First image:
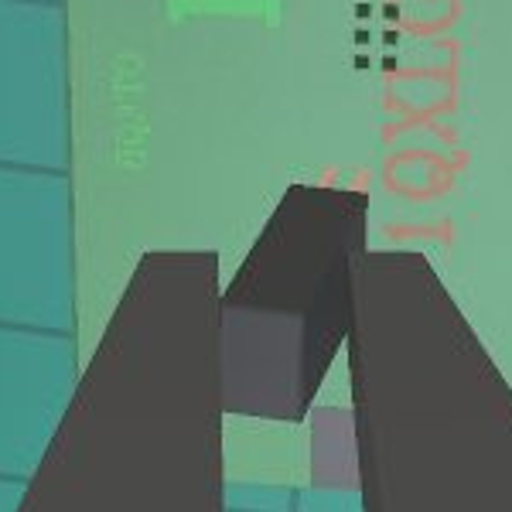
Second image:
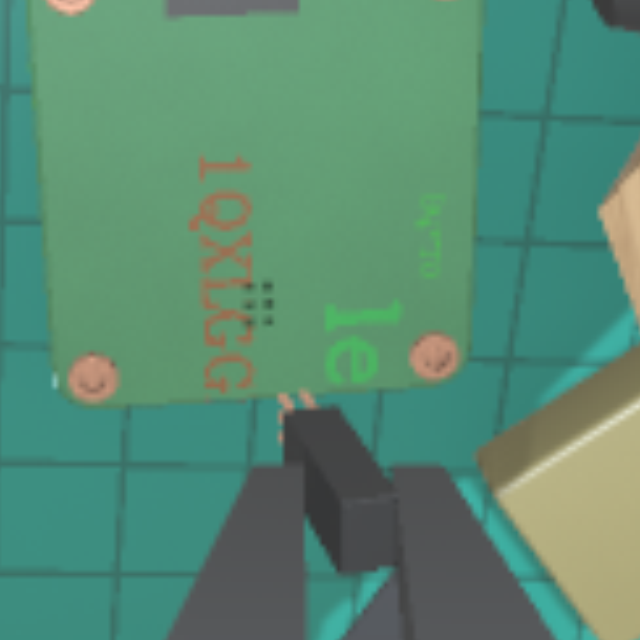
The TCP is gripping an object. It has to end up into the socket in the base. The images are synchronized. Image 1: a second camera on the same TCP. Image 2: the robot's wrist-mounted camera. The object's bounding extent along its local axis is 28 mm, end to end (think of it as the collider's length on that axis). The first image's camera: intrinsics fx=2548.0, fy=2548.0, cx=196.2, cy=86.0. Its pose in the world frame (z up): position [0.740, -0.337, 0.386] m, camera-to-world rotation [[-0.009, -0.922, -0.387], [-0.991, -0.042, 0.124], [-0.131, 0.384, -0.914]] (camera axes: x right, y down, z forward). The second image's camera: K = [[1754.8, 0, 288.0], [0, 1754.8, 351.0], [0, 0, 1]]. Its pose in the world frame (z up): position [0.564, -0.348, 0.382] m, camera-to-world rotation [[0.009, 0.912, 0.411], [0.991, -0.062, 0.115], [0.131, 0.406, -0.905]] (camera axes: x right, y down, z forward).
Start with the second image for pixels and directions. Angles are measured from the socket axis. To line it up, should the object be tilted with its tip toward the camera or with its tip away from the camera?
Tilt it 3° with its tip away from the camera.
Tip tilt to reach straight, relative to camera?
3° away from the camera.
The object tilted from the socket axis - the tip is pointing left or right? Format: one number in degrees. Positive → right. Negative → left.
-8
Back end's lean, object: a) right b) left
a
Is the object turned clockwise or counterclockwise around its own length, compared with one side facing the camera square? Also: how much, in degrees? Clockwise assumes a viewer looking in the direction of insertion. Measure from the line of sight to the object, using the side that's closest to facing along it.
Hard to tell from this view: somewhere between 54 degrees clockwise and 24 degrees clockwise. A closer look or another angle would help.
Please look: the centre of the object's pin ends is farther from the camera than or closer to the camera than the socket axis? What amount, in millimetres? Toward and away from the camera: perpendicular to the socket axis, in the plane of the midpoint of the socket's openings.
0.6 mm closer
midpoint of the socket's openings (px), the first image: (376, 37)
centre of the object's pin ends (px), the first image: (348, 201)
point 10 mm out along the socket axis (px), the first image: (368, 78)
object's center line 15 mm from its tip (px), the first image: (303, 282)
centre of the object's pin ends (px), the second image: (292, 414)
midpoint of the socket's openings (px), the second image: (258, 305)
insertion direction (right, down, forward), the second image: [-0.13, -0.41, 0.90]
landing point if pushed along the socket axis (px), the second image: (258, 301)
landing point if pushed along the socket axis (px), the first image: (376, 43)
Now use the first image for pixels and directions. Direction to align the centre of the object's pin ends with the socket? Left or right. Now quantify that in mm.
0.2 mm left
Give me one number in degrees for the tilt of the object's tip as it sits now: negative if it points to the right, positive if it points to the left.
-8°
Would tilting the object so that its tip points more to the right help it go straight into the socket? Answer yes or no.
no
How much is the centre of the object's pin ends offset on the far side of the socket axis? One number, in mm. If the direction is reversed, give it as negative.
0.6
